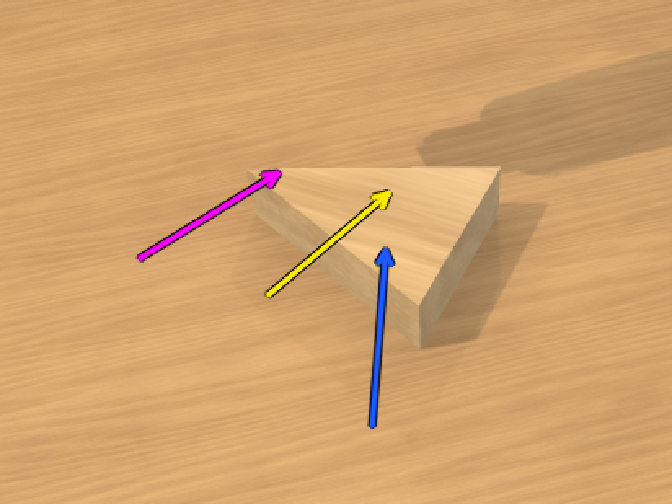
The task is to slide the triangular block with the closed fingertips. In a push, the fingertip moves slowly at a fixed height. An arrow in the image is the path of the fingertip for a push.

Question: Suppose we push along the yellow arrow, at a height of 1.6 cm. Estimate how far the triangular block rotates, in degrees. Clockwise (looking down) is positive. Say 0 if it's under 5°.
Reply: 33
